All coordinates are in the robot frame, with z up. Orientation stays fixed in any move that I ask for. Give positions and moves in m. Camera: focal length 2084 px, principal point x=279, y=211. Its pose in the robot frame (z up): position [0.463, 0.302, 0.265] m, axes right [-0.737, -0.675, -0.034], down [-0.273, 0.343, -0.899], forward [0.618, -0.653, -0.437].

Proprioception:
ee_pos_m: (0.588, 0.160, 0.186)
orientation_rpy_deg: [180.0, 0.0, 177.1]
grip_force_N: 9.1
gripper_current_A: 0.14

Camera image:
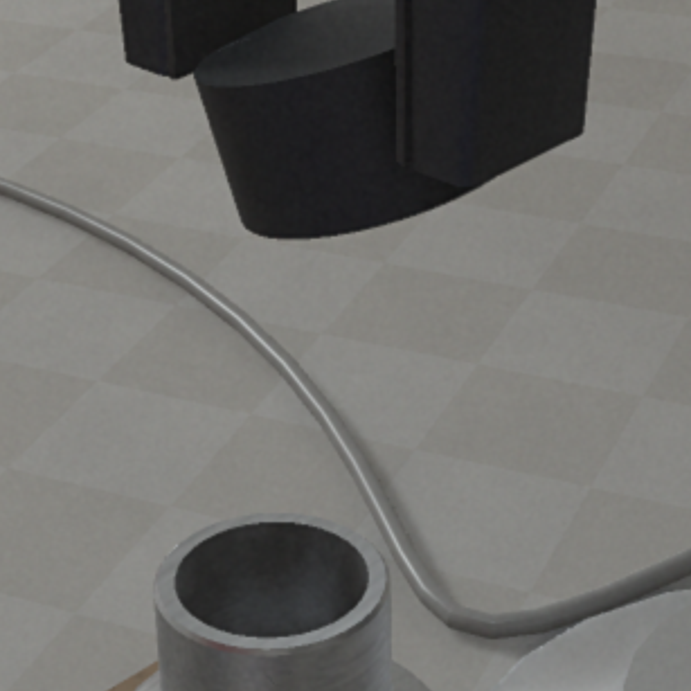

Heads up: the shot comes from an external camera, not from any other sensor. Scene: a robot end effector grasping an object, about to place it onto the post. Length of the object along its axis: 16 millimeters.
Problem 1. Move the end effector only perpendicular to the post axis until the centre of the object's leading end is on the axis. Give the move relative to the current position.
(0.006, 0.012, 0.000)
